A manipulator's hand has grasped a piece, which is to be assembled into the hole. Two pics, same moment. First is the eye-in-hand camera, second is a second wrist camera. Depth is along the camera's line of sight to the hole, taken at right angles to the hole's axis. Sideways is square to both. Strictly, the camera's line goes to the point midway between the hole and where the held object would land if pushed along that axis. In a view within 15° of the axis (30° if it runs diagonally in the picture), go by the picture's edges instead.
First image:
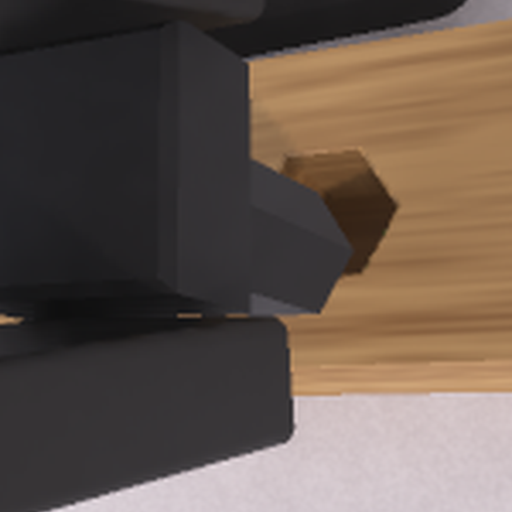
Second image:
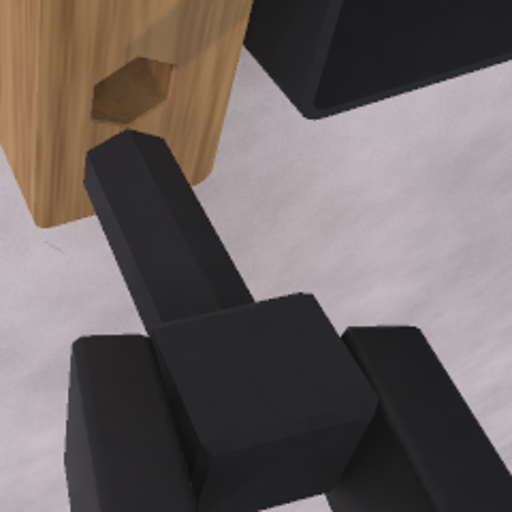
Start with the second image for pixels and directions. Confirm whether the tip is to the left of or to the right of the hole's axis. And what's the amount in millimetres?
left, 6.9 mm

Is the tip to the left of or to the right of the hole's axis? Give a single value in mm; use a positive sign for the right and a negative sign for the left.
-6.9

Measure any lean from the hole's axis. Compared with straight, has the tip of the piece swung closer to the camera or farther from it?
farther

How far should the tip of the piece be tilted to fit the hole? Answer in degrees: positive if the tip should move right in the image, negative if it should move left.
-3°

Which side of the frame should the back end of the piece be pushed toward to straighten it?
Right
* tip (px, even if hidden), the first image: (287, 255)
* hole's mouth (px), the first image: (322, 212)
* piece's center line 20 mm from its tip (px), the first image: (201, 222)
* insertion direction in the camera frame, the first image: [0.53, 0.27, 0.81]
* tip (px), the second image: (121, 158)
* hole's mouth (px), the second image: (133, 93)
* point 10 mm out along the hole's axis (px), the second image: (161, 138)
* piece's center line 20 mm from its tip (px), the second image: (177, 270)
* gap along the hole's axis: 11.7 mm
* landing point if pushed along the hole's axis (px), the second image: (90, 104)
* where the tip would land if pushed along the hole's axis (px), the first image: (323, 280)

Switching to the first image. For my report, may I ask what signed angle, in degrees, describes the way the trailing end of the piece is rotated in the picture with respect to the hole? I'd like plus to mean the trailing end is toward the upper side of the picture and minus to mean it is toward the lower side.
-4°
